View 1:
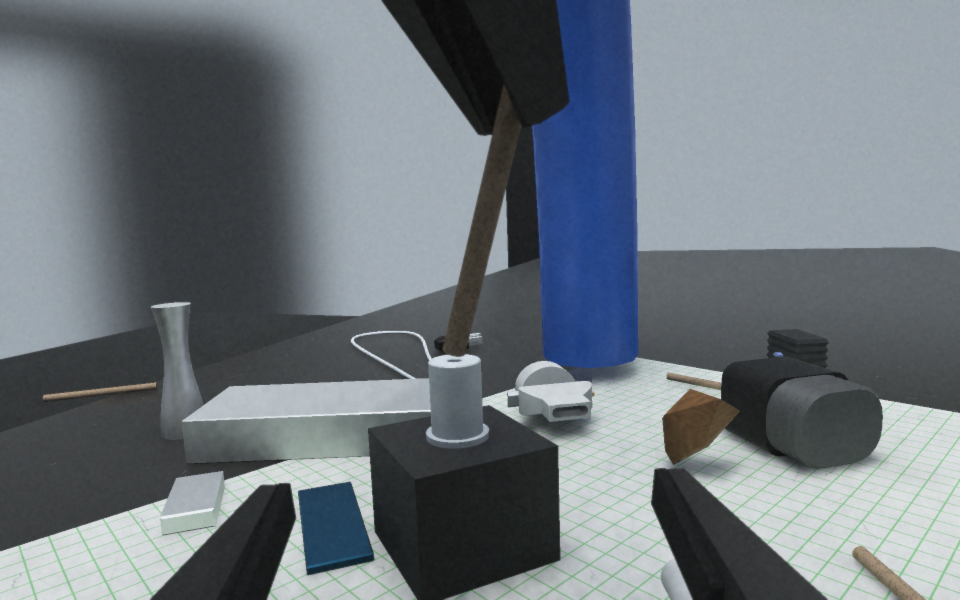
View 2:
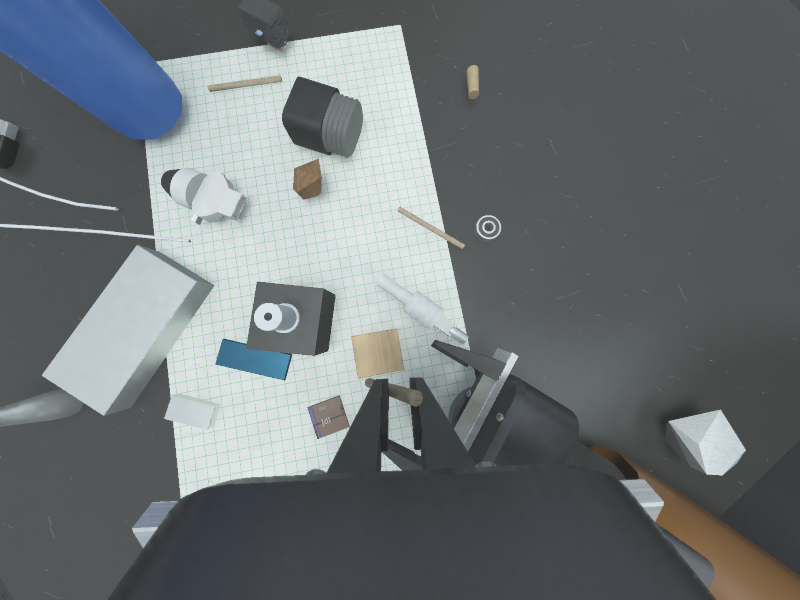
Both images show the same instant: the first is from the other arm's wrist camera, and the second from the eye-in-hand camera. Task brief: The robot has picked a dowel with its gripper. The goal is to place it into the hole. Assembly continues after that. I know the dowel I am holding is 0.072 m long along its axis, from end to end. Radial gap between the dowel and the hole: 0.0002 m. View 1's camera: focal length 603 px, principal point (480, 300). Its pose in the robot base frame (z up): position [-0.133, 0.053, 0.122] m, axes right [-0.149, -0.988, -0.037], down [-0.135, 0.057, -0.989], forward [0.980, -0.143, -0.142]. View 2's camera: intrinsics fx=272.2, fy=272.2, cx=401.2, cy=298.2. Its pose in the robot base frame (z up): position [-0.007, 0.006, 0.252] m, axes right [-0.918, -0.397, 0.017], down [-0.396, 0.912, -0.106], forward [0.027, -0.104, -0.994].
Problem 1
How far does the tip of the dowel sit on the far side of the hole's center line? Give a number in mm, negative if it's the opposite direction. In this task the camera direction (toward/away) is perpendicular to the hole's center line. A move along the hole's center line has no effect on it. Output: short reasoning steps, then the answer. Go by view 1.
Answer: View 1: tip at (453, 351), hole at (454, 360)
View 2: tip at (369, 382), hole at (267, 316)
Let g be the gap along the axis, d the offset away from view 1's camera, and s the offset to the right in view 1
s ≈ 0.0 mm
In view 1 it looks 1.9 mm out along the axis: 0.97 g + 0.24 d = 1.9
In view 2 it looks -56.6 mm out along the axis: 0.43 g + 0.83 d - 0.37 s = -56.6
Solving: g = 21.6 mm, d = -79.4 mm
Answer: -79.4

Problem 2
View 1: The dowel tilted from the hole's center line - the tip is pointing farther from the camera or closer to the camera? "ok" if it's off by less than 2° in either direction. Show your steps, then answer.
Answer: If it were straight, the dowel would be seen about 77° from end-on
It's seen about 65° from end-on
Its tail end leans 77 - 65 = 12° closer to the camera, so its tip points farther from the camera
Answer: Farther

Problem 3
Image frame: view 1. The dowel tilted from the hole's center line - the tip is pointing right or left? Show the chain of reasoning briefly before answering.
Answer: Tip at (453, 351)
50 mm back along its center line: (509, 119)
If it were straight, that would be at (443, 115)
The difference has a component of 62.6 px right
At about 5.02 px/mm, that's 62.6 / 5.02 = 12.5 mm
Its tail end leans asin(12.5 / 50) = 14° that way, so its tip points left
Answer: Left
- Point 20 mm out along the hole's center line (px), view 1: (452, 304)
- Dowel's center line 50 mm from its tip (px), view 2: (395, 391)
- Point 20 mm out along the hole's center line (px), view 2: (251, 315)
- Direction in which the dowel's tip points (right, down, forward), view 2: [-0.32, 0.21, 0.92]
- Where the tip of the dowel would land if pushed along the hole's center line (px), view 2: (372, 376)
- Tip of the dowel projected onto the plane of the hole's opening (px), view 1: (458, 444)
